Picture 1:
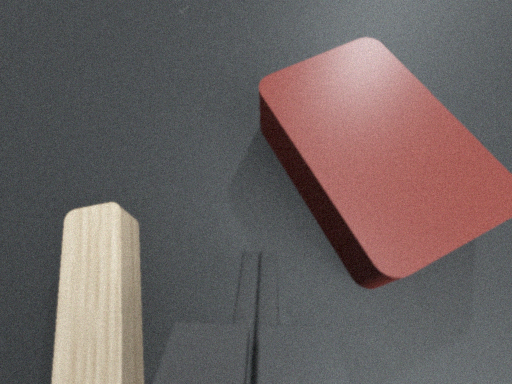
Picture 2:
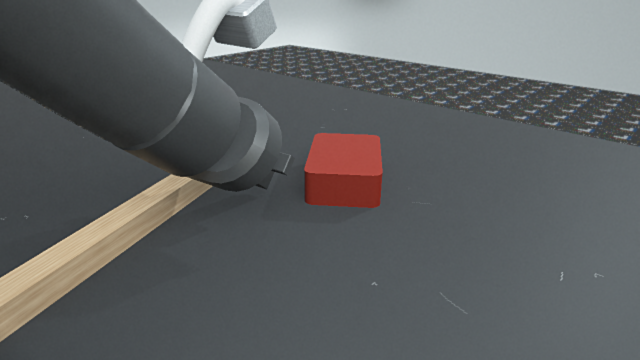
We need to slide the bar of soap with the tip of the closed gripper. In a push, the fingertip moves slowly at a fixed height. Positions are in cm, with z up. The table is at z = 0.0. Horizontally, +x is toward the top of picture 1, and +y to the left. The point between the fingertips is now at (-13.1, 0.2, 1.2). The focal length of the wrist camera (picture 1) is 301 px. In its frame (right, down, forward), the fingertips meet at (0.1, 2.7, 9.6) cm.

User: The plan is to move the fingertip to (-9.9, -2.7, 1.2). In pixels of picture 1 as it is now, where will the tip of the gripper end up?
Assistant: (340, 184)

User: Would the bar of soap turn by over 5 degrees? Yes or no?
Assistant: No

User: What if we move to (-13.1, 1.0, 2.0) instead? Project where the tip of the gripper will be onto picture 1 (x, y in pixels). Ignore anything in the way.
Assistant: (231, 273)
